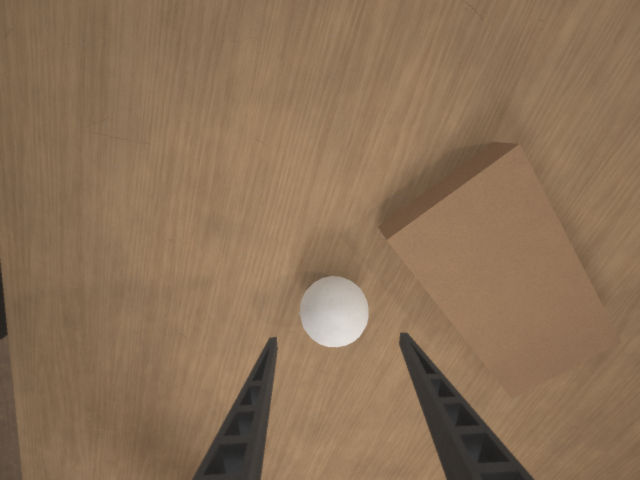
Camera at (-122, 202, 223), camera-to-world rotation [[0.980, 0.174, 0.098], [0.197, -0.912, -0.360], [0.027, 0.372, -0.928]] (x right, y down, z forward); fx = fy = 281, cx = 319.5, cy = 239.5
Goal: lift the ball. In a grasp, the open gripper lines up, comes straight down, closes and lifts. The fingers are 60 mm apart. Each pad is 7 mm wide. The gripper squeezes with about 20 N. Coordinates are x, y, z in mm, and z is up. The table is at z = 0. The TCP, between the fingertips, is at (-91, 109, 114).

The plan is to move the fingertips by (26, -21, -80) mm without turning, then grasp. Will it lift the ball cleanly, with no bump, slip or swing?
No

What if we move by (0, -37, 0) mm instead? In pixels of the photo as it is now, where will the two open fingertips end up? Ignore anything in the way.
(267, 396) and (379, 392)
